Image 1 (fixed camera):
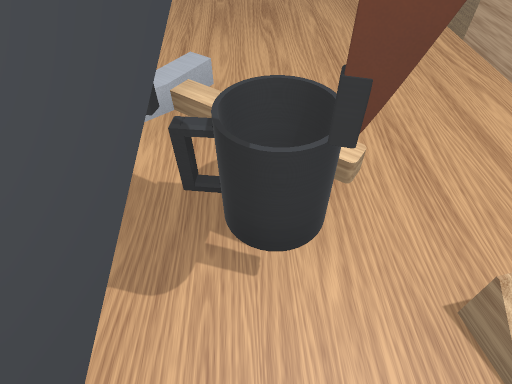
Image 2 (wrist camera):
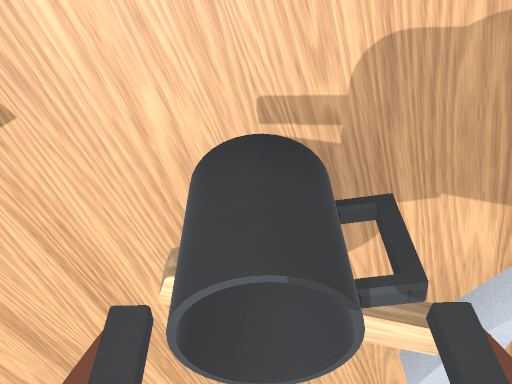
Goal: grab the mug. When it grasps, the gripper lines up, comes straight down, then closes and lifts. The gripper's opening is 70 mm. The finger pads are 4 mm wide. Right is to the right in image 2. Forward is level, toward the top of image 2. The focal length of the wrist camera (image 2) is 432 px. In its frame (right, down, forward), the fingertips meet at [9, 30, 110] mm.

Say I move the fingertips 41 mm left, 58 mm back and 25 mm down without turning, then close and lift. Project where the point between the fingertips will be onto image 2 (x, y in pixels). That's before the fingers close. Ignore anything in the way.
[170, 348]

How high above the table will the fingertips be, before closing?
92 mm

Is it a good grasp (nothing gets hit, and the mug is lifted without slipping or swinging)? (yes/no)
no
